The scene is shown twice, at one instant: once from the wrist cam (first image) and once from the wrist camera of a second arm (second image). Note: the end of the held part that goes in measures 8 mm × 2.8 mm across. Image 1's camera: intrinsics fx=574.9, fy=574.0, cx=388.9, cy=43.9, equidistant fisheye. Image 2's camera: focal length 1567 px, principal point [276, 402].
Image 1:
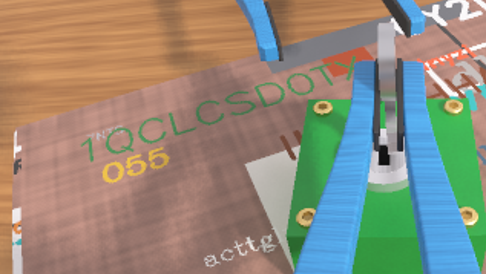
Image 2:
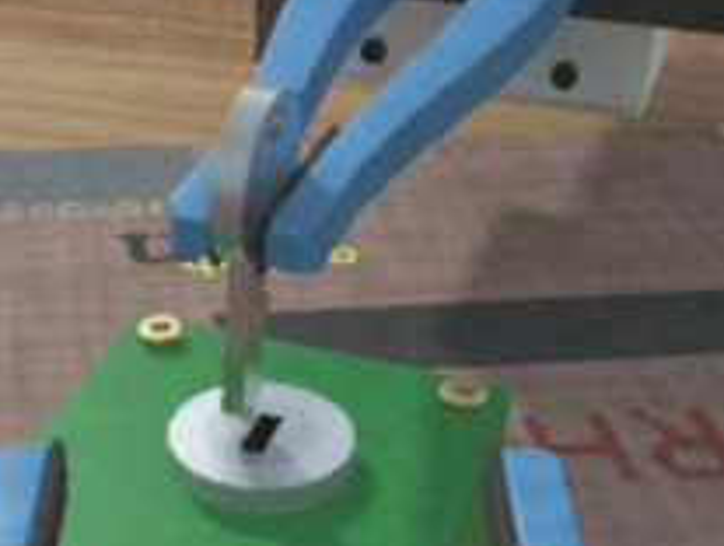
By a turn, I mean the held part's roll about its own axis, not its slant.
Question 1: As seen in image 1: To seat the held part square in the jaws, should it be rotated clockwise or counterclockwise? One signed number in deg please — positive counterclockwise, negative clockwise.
0
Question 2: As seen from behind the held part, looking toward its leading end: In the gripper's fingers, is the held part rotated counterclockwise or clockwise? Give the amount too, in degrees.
0°
